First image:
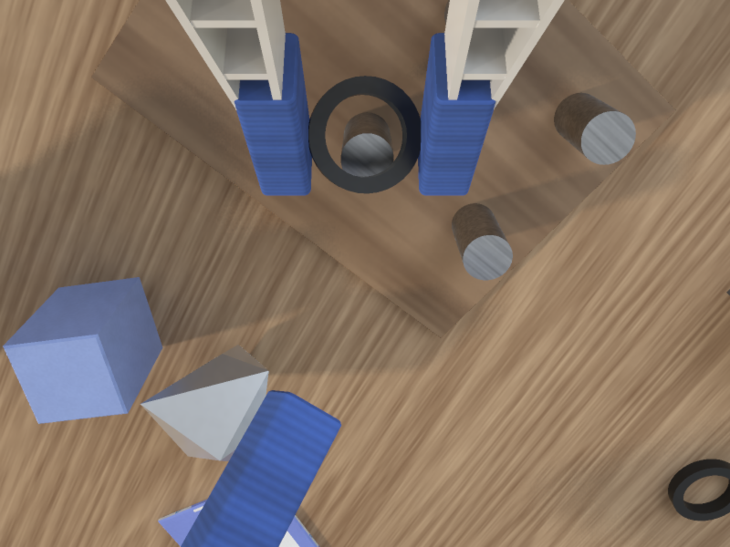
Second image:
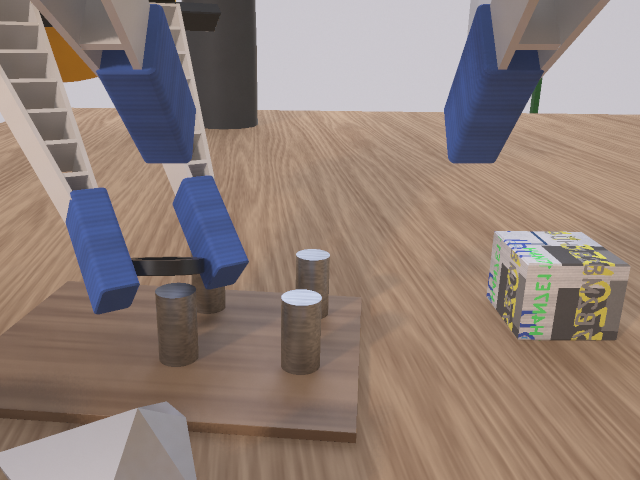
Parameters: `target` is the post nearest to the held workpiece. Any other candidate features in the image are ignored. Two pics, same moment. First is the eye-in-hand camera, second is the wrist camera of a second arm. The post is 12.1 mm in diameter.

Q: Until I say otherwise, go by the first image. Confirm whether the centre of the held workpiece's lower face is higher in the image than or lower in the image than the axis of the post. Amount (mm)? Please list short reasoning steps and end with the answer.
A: Leading end at (363, 136), post at (367, 159)
Gap along the axis ≈ 3.6 mm
Pushed straight on, it lands at (363, 132)
Its miss has a component of 27.5 px up in the image
Scale that way ≈ 4.4 px/mm
Offset = 27.5 / 4.4 = 6.2 mm
Final answer: 6.2 mm higher
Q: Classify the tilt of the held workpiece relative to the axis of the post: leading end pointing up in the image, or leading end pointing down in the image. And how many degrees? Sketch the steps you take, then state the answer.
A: Leading end at (363, 136)
10 mm back along its center line: (370, 135)
If it were straight, that would be at (363, 148)
The difference has a component of 12.4 px up in the image
At about 4.89 px/mm, that's 12.4 / 4.89 = 2.5 mm
Its back end leans asin(2.5 / 10) = 14° that way, so its leading end points down in the image
Final answer: 14° down
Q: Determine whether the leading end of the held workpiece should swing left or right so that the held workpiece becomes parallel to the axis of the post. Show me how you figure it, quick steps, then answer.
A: Leading end at (363, 136)
10 mm back along its center line: (370, 135)
If it were straight, that would be at (363, 148)
The difference has a component of 7.5 px right
At about 4.94 px/mm, that's 7.5 / 4.94 = 1.5 mm
Its back end leans asin(1.5 / 10) = 9° that way, so its leading end points left
Final answer: right
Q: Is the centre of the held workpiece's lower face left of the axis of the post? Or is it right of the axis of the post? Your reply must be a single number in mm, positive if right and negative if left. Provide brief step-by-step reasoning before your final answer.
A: Leading end at (363, 136), post at (367, 159)
Gap along the axis ≈ 3.6 mm
Pushed straight on, it lands at (363, 132)
Its miss has a component of 4.0 px left
Scale that way ≈ 4.46 px/mm
Offset = 4.0 / 4.46 = 0.9 mm
Final answer: -0.9
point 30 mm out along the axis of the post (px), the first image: (367, 204)
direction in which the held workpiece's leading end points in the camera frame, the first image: [-0.15, -0.19, 0.97]
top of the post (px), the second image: (175, 290)
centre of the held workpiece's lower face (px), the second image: (164, 273)
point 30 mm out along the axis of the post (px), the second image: (170, 193)
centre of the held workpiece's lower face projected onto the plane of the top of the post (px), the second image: (164, 284)
